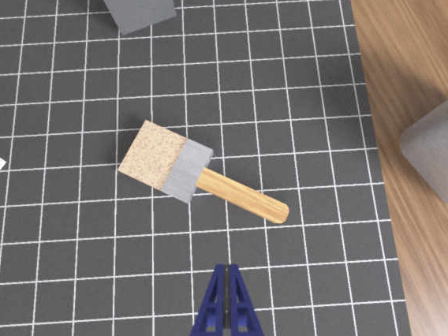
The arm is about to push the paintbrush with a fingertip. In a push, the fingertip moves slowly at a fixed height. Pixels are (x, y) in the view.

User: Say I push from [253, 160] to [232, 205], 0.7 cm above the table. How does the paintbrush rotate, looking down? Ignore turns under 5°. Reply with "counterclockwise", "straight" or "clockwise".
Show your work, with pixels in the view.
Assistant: In the view, it goes mostly down.
The center of mass is at [192, 173].
The push's line passes right of the center of mass.
Pushing down, right of the center of mass, turns it clockwise.
Answer: clockwise
